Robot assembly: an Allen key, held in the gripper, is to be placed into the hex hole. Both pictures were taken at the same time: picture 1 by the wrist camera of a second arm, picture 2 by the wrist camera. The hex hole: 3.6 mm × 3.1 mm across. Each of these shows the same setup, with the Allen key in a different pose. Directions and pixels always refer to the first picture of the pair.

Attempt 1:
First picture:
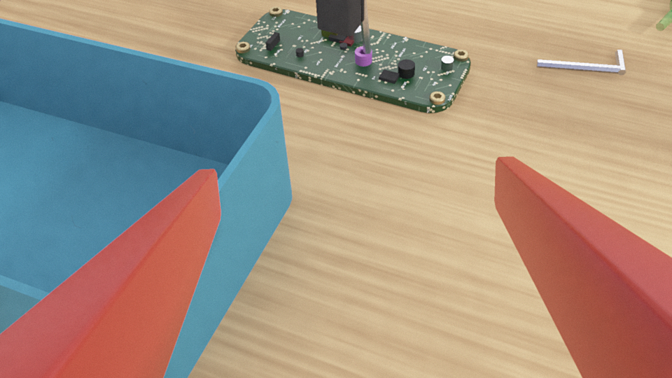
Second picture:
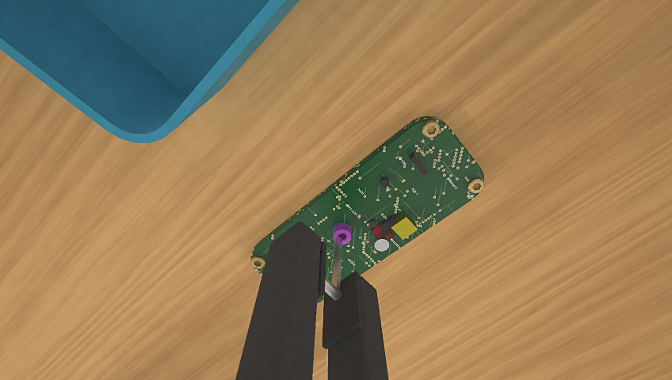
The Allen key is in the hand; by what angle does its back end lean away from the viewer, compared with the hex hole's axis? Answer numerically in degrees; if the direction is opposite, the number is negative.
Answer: -5

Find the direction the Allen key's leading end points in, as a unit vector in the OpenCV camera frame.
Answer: [0.11, 0.61, 0.78]

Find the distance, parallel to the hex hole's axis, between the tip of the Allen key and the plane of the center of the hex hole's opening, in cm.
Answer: 0.03 cm

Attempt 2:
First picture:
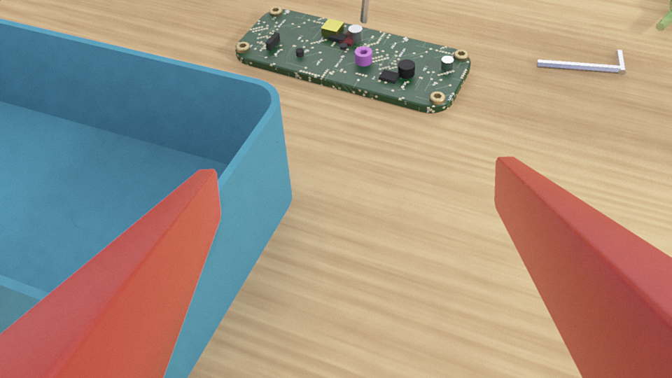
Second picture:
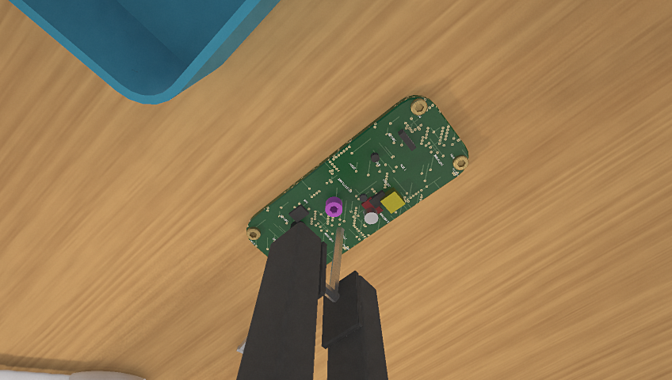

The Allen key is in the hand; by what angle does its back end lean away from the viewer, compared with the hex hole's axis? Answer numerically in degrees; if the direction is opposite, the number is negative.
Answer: -2

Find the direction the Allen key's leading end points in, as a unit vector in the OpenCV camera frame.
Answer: [-0.06, 0.64, 0.76]

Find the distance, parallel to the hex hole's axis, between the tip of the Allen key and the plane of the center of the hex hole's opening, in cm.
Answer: 1.30 cm

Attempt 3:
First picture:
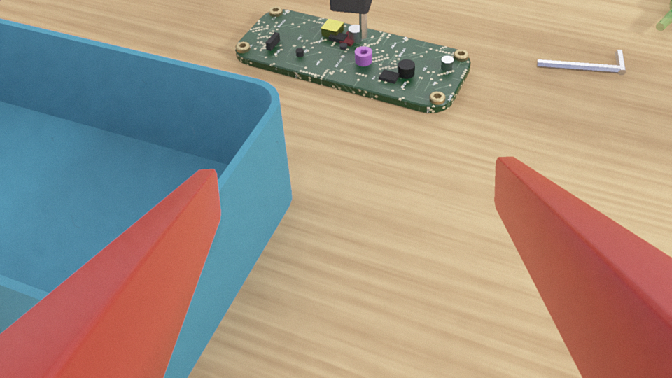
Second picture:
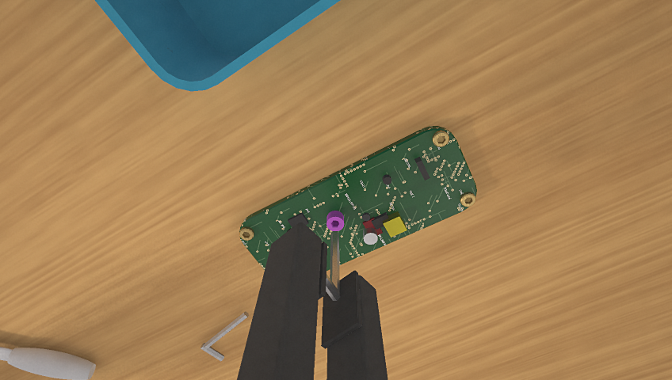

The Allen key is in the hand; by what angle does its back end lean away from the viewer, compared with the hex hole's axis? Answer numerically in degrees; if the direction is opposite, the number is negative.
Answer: 0

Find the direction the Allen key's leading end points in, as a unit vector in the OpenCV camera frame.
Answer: [0.04, 0.67, 0.74]

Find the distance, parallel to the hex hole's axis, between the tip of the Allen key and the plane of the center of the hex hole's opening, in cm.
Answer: 0.73 cm

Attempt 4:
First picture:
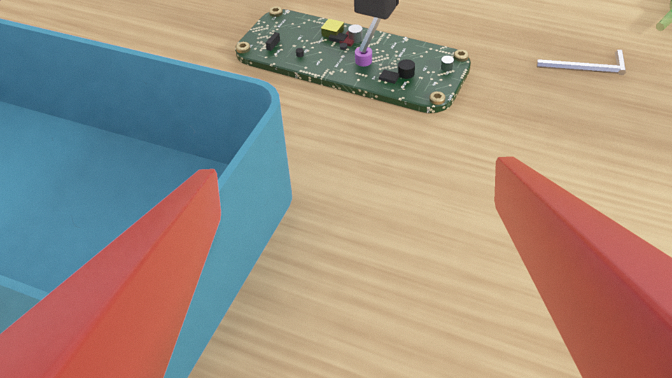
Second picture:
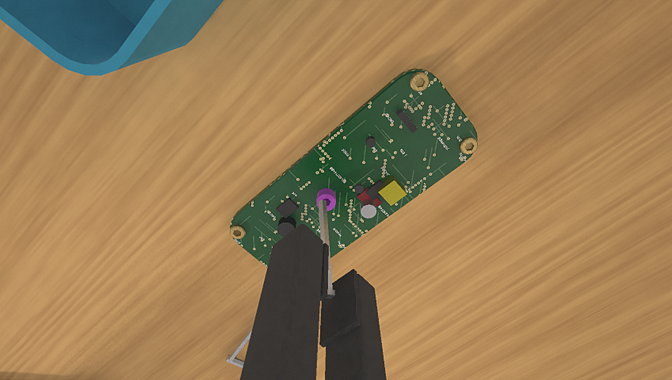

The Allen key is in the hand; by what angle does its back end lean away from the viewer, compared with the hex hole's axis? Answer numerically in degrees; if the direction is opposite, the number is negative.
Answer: 18

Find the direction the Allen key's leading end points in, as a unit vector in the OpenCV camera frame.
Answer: [-0.40, 0.79, 0.46]

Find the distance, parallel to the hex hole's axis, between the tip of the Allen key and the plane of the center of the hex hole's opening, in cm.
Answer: 0.16 cm

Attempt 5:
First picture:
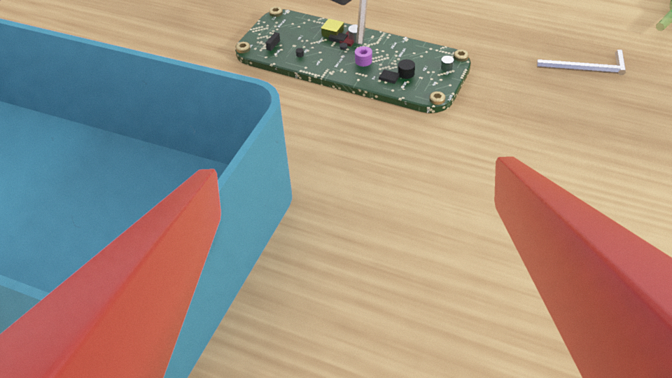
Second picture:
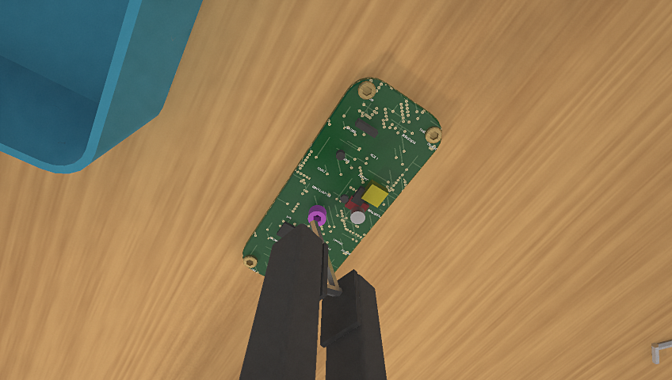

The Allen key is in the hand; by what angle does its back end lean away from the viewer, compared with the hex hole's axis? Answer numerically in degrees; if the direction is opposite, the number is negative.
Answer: 16

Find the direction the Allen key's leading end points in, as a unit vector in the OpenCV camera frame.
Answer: [-0.07, 0.85, 0.52]

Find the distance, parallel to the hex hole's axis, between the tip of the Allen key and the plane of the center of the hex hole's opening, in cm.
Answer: 0.55 cm

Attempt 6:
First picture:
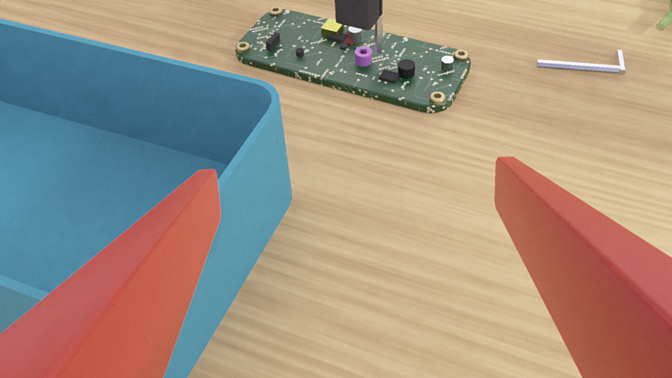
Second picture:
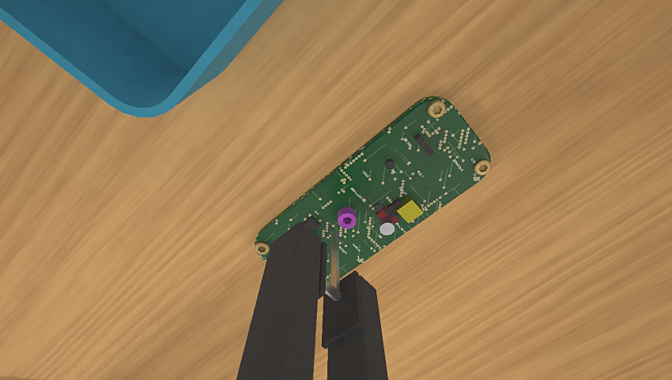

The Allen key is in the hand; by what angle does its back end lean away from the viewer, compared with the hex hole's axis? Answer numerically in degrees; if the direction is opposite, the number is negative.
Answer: 0

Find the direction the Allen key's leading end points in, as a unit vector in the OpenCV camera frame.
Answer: [0.04, 0.67, 0.74]

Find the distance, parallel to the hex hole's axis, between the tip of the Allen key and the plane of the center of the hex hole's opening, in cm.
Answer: 0.18 cm
